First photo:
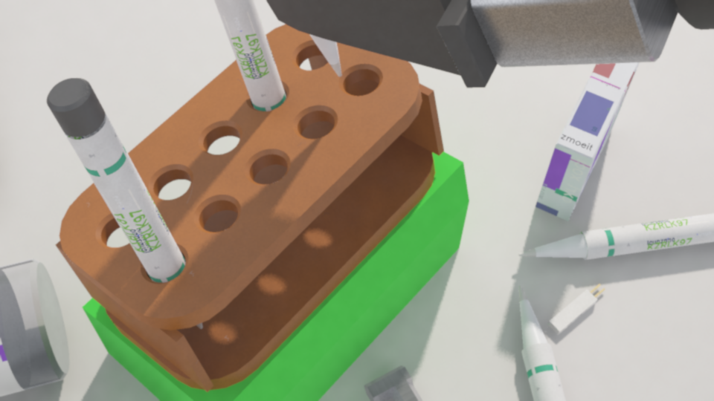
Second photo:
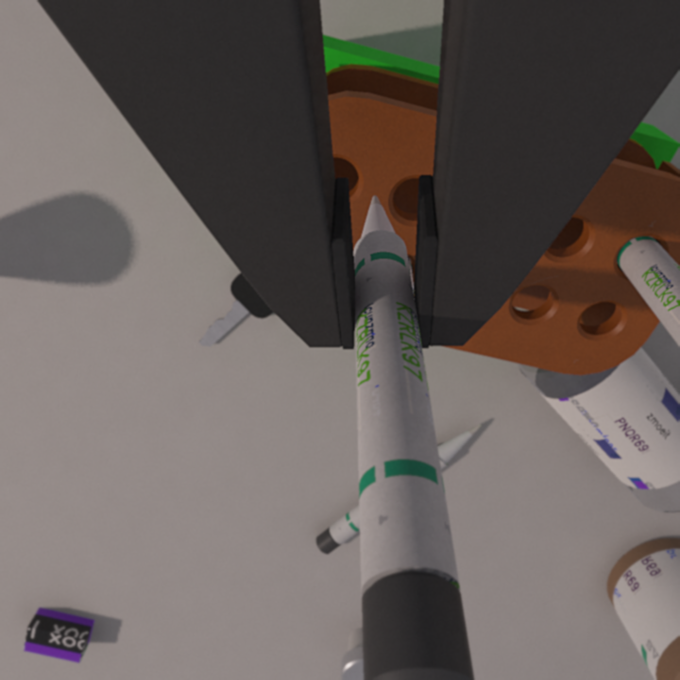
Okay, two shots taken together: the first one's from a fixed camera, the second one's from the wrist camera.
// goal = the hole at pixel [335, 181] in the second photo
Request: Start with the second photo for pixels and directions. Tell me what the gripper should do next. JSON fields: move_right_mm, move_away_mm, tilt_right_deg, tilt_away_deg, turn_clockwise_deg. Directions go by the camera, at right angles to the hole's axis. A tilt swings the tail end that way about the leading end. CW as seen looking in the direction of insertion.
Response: {"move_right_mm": -11.0, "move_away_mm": 1.2, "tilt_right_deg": -3, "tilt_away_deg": -5, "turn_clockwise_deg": 0}
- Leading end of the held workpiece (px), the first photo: [340, 75]
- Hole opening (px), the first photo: [360, 79]
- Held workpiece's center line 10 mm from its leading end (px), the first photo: [331, 54]
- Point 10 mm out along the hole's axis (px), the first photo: [355, 59]
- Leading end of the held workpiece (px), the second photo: [375, 197]
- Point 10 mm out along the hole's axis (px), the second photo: [334, 194]
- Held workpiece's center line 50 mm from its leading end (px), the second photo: [385, 312]
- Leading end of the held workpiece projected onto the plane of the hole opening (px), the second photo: [374, 180]
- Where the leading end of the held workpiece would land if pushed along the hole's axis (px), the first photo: [347, 102]
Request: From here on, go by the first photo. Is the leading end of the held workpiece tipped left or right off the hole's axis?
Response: Right
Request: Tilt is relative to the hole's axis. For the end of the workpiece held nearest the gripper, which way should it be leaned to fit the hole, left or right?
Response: right
